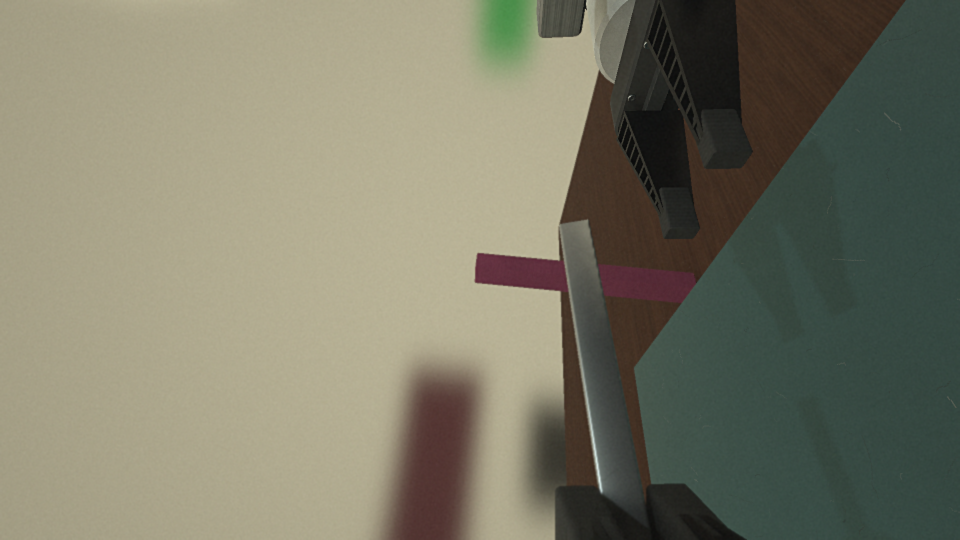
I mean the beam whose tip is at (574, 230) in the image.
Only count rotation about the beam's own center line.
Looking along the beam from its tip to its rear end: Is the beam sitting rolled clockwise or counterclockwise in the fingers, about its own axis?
Clockwise

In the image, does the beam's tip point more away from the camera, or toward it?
Away
